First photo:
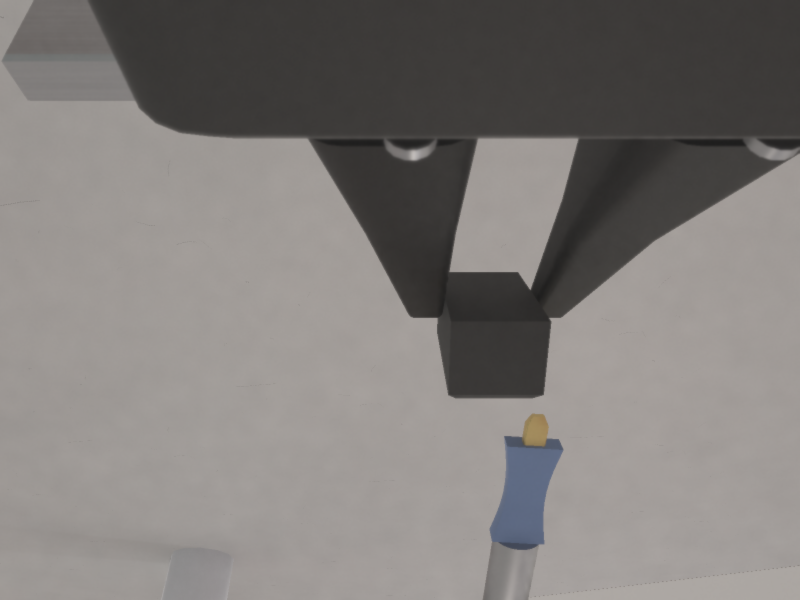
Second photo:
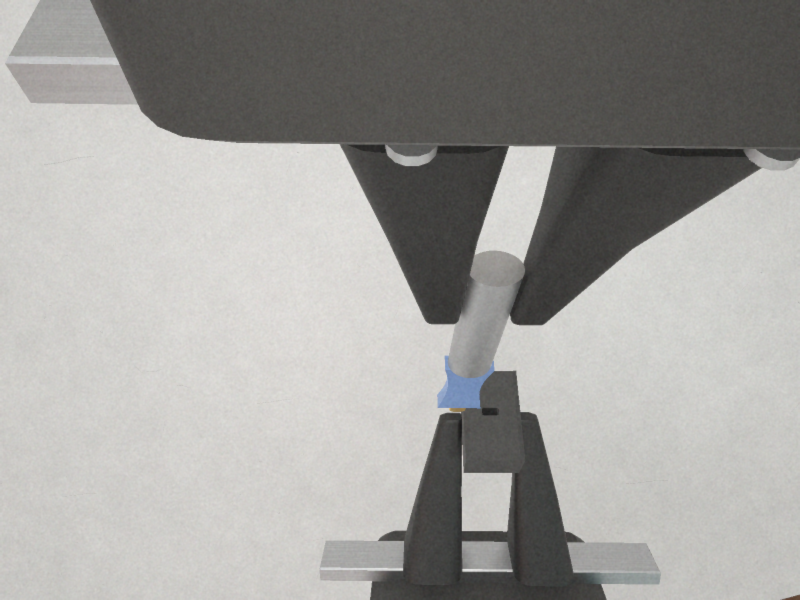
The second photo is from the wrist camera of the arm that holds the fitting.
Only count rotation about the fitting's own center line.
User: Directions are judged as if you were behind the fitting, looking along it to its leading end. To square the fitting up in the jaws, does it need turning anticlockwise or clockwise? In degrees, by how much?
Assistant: 0.0°
